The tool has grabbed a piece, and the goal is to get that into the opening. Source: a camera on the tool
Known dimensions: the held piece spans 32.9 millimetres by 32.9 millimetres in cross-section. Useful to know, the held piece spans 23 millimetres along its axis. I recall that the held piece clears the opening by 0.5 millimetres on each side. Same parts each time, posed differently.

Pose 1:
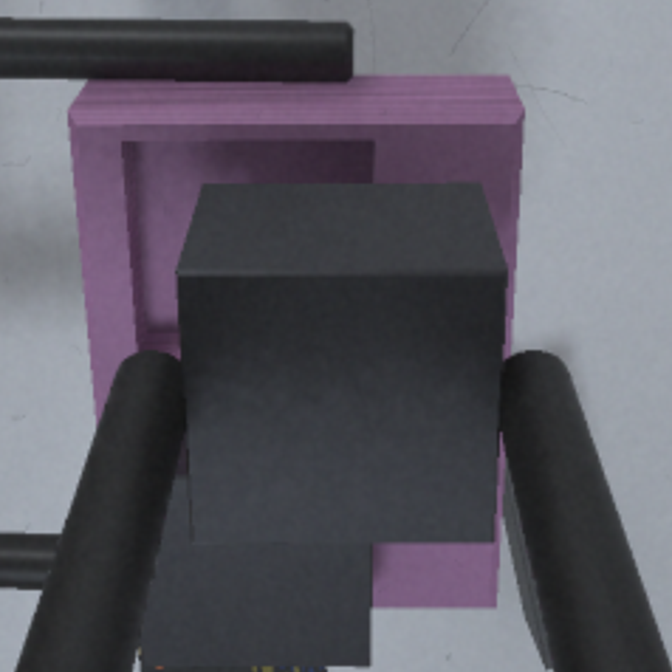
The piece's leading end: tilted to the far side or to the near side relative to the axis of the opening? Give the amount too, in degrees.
1.2° to the far side
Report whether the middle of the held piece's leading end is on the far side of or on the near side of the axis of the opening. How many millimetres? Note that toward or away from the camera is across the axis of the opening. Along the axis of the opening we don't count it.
2.6 mm to the near side
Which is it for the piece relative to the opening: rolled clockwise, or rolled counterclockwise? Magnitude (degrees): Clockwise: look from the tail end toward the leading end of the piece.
0.0°
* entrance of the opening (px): [251, 254]
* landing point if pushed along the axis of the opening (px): [341, 244]
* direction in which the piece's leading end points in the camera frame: [0.01, -0.32, 0.95]

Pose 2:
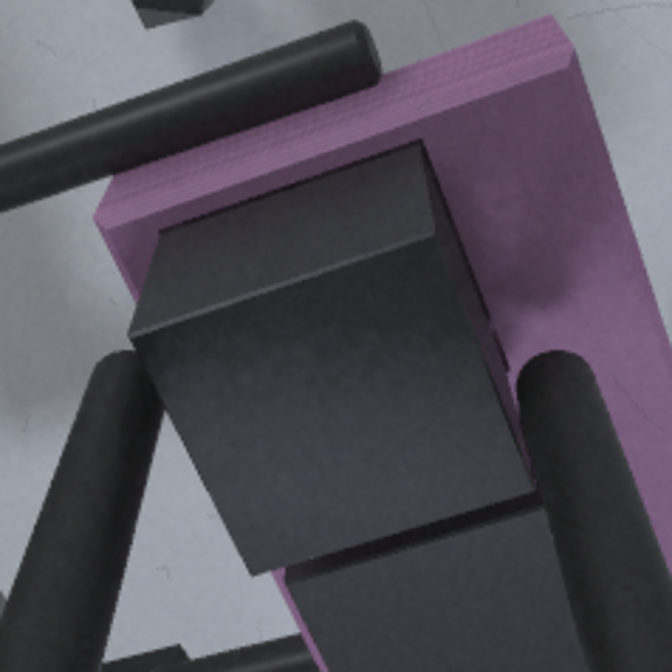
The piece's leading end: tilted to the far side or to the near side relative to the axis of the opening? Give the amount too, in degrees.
0.1° to the far side
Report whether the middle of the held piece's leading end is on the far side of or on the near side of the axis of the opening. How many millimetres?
0.1 mm to the far side
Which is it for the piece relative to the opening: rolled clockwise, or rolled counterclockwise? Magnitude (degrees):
0.0°
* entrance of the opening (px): [338, 302]
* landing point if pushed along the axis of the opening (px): [337, 302]
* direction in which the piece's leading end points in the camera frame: [0.01, -0.33, 0.94]

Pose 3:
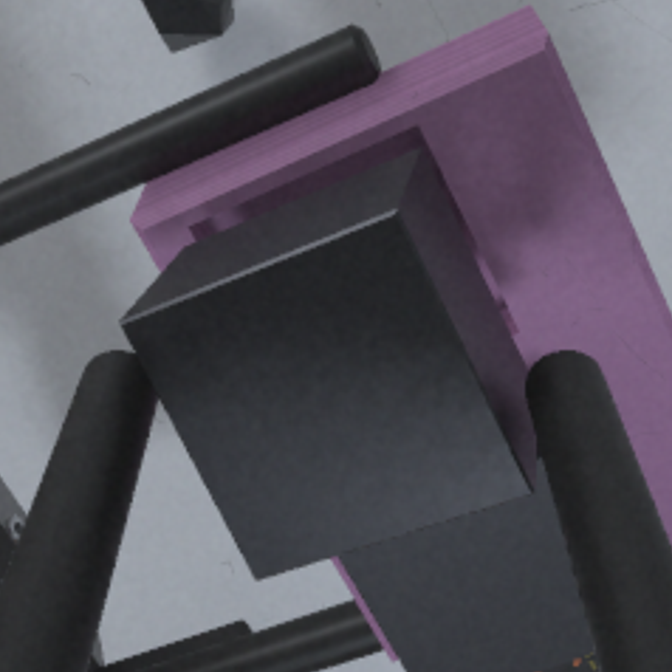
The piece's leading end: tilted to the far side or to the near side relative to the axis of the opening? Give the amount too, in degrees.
5.5° to the far side
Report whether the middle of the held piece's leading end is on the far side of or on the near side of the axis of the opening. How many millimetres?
2.4 mm to the near side
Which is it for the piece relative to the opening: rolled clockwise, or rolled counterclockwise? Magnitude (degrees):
0.9° counterclockwise
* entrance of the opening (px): [356, 280]
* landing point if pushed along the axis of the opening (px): [357, 264]
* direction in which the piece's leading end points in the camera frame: [0.19, -0.23, 0.95]

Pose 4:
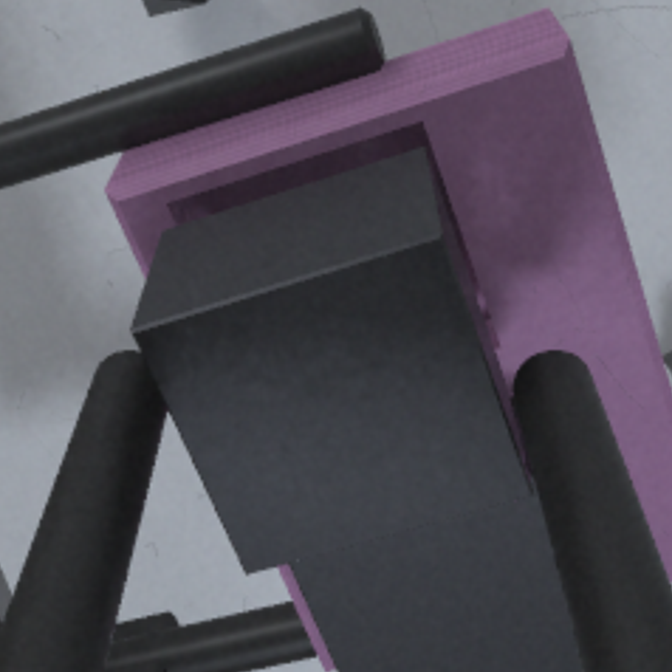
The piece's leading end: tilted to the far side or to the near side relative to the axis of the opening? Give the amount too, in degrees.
0.1° to the far side
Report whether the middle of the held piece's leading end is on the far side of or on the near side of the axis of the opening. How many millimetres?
0.0 mm
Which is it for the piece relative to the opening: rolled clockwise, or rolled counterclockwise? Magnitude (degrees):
0.0°
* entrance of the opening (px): [337, 277]
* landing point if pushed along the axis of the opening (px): [337, 277]
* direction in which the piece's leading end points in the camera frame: [0.01, -0.33, 0.94]

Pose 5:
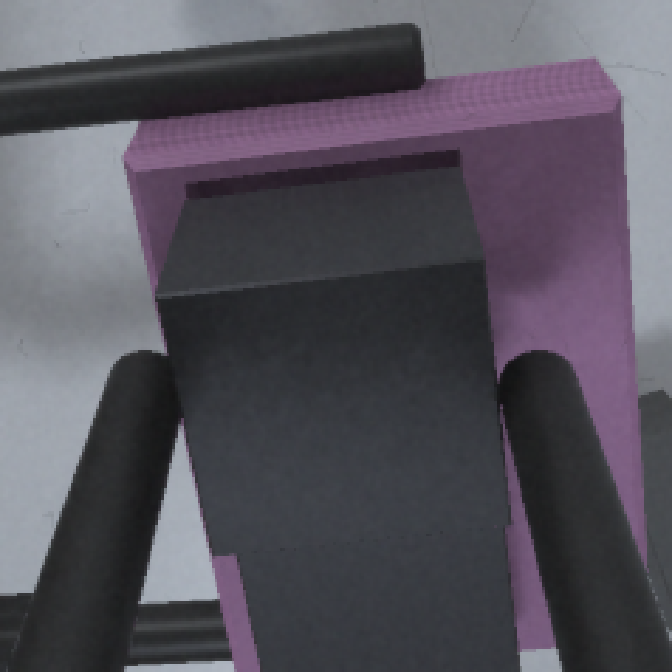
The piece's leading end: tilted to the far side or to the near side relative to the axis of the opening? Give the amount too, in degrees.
0.1° to the far side
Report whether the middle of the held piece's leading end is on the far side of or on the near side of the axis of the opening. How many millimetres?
0.0 mm
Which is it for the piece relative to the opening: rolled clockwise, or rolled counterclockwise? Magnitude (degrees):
0.0°
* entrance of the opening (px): [340, 288]
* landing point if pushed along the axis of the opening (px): [340, 288]
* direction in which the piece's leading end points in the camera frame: [0.01, -0.33, 0.94]

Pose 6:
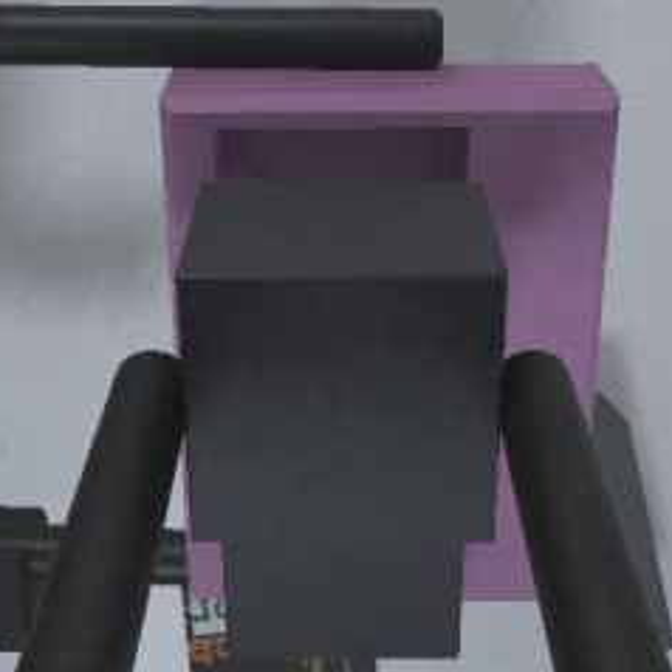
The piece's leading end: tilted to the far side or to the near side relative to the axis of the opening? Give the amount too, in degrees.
0.0°
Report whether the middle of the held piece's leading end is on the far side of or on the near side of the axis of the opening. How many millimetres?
0.0 mm
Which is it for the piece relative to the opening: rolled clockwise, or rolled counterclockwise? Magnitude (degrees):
0.0°
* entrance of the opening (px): [341, 243]
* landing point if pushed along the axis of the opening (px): [341, 243]
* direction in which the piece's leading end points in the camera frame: [0.01, -0.34, 0.94]

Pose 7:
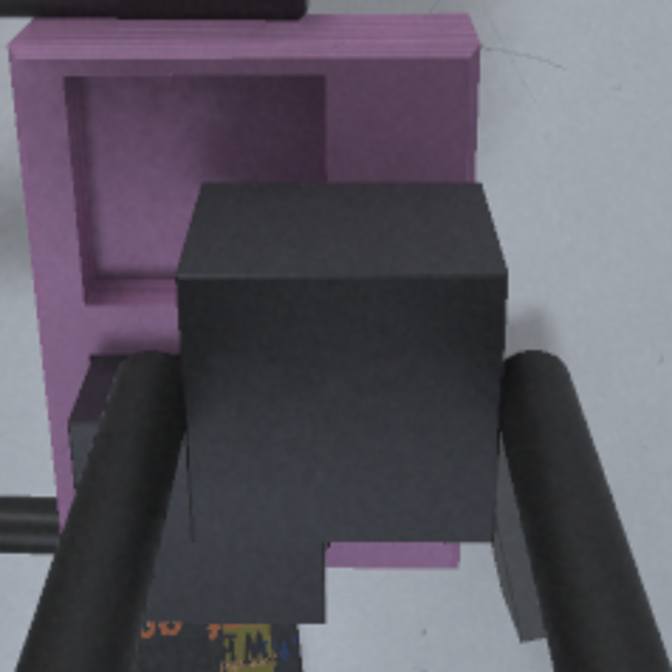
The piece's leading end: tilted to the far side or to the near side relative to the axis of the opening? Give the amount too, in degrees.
0.0°
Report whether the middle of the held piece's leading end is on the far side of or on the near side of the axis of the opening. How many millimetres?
5.1 mm to the far side
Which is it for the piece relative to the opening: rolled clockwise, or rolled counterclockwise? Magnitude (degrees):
0.0°
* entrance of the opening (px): [200, 195]
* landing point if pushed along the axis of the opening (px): [341, 248]
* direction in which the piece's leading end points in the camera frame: [0.01, -0.34, 0.94]
